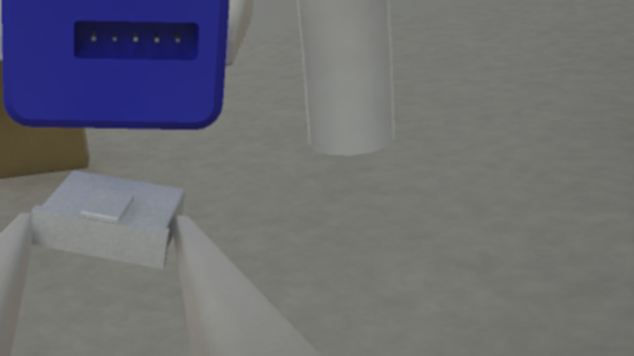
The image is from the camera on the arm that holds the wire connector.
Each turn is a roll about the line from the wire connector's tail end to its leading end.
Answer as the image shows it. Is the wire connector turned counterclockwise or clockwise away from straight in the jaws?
clockwise
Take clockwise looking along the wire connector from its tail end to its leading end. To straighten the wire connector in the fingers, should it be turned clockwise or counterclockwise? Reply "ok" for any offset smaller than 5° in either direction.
ok
